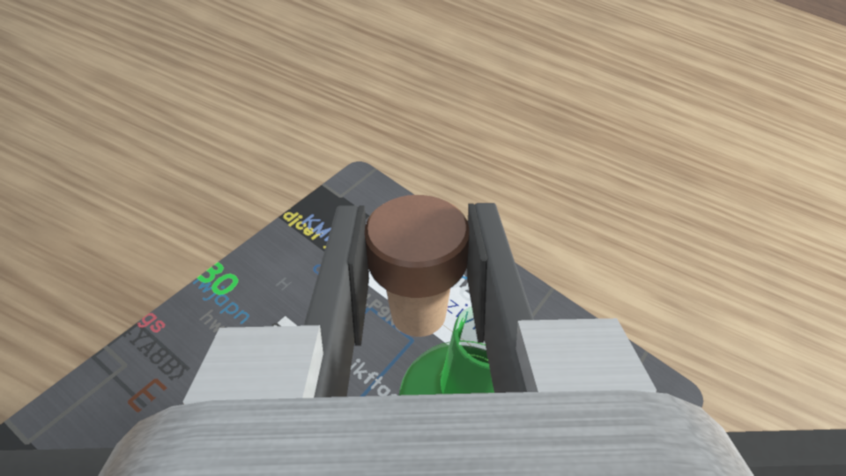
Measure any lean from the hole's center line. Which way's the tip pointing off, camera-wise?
Toward the camera.
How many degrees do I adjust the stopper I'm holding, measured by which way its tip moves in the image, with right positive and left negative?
-7°
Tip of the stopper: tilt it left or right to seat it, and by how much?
Left by 7°
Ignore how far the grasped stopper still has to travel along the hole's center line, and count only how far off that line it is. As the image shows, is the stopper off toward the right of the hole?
No
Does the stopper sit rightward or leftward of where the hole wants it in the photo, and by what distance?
Leftward, 21.9 mm
